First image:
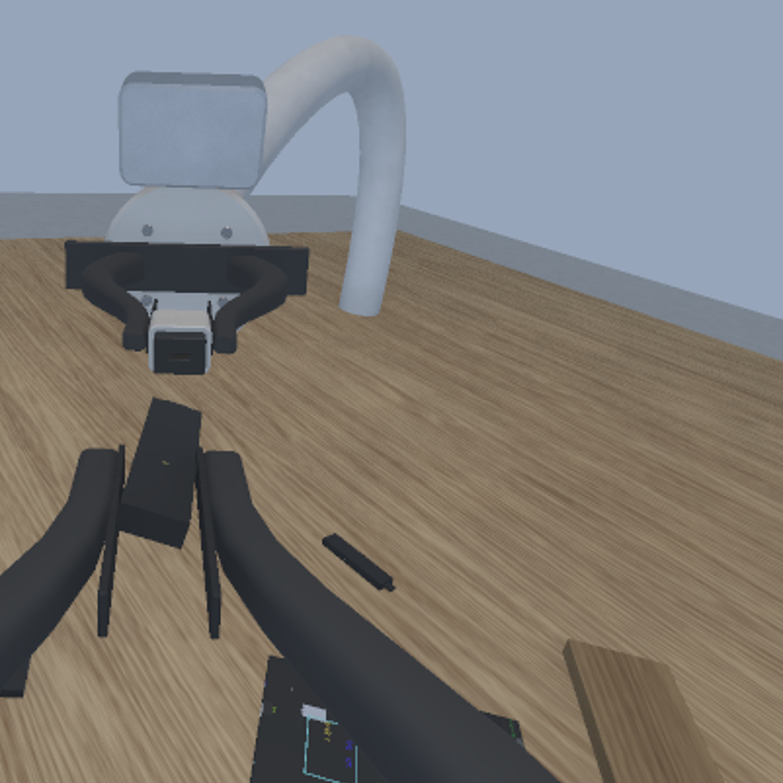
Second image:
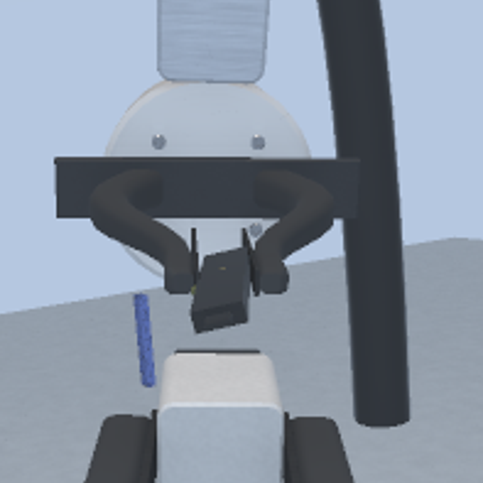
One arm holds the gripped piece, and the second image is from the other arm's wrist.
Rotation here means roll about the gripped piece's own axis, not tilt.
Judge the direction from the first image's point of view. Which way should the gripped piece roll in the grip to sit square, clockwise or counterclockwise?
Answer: Counterclockwise
